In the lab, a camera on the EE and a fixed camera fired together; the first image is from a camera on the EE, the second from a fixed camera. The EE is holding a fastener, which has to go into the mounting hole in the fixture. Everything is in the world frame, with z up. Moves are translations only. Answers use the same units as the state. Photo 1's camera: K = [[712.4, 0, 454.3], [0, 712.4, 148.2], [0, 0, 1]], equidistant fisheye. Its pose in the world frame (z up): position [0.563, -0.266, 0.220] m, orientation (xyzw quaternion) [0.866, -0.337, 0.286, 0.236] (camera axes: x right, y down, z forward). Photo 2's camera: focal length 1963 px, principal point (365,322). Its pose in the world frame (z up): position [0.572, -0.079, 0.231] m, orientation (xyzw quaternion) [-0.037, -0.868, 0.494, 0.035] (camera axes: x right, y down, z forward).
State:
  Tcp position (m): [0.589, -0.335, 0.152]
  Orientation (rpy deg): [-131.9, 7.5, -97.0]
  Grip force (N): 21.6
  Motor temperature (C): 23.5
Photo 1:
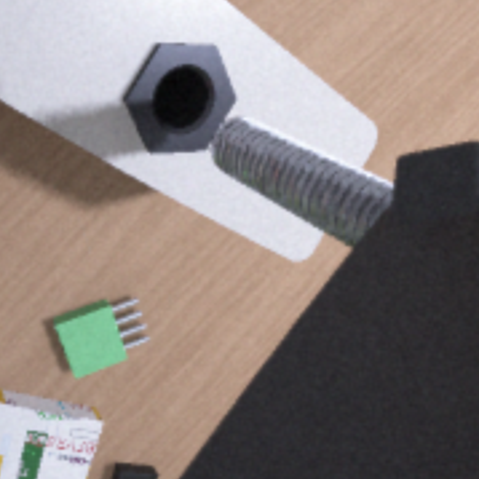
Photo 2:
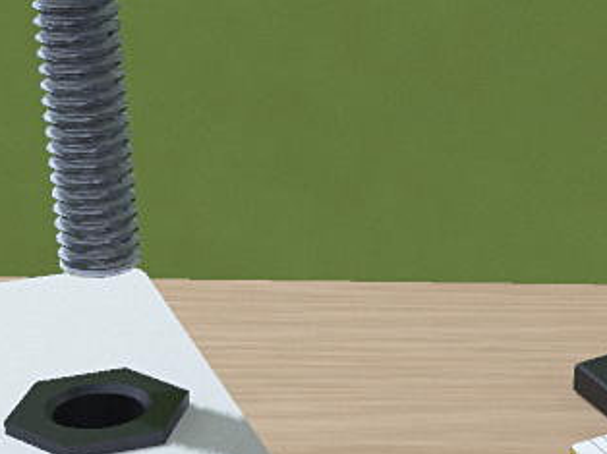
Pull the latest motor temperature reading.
23.5 C

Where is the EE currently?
[0.589, -0.335, 0.152]

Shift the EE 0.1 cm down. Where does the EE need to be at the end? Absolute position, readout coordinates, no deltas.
[0.589, -0.335, 0.151]
